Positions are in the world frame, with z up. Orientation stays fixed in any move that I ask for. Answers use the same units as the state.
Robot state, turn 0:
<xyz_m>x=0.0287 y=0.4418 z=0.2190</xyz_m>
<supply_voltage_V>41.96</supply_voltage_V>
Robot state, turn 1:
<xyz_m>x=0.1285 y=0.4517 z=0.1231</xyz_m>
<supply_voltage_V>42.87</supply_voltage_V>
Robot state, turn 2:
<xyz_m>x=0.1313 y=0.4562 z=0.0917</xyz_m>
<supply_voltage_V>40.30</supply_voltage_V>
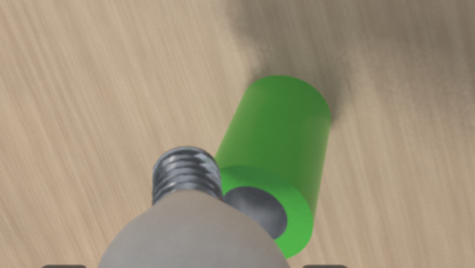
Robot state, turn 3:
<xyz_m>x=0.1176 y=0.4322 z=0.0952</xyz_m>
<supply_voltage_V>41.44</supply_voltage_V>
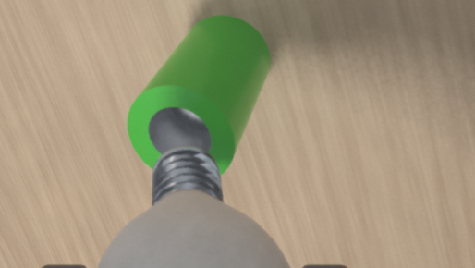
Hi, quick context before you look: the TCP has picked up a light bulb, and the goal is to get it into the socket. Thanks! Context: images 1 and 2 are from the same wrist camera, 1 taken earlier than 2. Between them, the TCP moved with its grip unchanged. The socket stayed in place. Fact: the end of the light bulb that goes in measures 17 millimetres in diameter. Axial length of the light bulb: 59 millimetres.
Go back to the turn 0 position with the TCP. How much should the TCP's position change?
x=-0.0889 y=0.0096 z=0.1238
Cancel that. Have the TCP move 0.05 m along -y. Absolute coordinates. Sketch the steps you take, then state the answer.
Now at x=0.1176 y=0.4322 z=0.0952
Move by x=0.0000 y=-0.0500 z=0.0000
x: 0.1176 + 0.0000 = 0.1176
y: 0.4322 - 0.0500 = 0.3822
z: 0.0952 + 0.0000 = 0.0952
Final answer: x=0.1176 y=0.3822 z=0.0952
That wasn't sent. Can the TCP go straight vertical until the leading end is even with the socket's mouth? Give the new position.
x=0.1176 y=0.4322 z=0.0838
